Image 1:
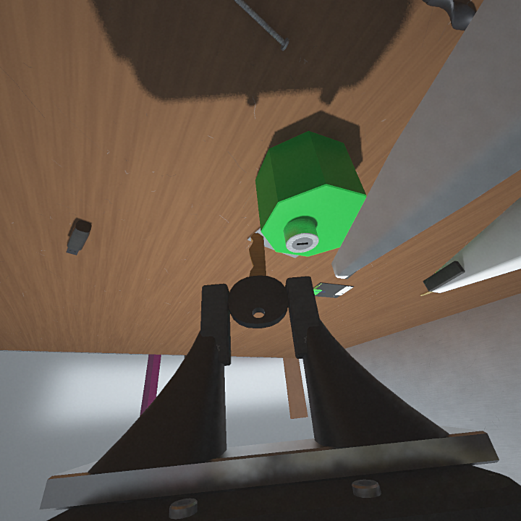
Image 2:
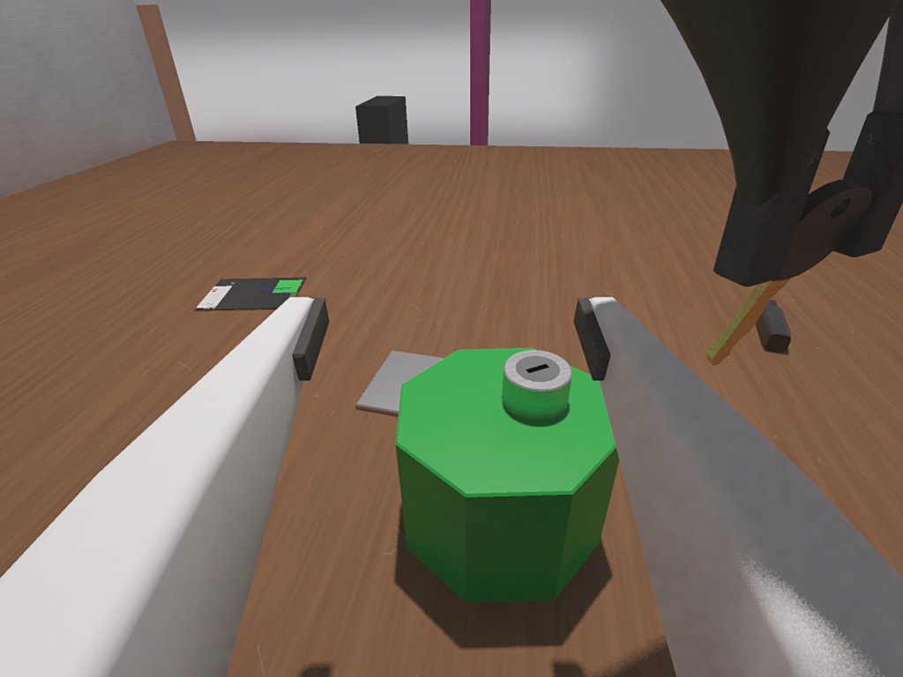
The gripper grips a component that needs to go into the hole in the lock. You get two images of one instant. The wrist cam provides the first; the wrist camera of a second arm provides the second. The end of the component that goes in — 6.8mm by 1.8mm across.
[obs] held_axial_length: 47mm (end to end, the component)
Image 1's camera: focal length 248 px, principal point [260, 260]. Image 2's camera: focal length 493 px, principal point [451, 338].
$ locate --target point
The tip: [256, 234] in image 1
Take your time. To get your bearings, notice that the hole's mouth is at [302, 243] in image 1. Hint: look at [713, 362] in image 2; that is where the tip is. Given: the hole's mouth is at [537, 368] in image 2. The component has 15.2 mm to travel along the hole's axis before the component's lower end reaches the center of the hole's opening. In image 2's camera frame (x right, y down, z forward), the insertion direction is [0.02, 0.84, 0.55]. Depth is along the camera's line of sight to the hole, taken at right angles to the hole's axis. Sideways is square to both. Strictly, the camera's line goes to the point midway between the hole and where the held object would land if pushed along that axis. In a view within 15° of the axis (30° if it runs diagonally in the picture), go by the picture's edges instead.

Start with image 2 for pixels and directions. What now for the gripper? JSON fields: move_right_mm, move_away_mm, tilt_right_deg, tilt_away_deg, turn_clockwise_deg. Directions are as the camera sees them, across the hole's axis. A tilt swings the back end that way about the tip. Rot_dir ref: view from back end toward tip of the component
{"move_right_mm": -42.7, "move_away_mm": 3.0, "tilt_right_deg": -12, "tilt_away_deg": 9, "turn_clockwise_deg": 0}
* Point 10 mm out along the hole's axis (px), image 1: [305, 257]
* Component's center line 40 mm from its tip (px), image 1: [258, 307]
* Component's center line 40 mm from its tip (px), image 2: [822, 219]
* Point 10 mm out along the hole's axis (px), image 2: [540, 339]
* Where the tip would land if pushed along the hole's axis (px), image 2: [697, 409]
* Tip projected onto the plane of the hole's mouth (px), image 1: [253, 209]
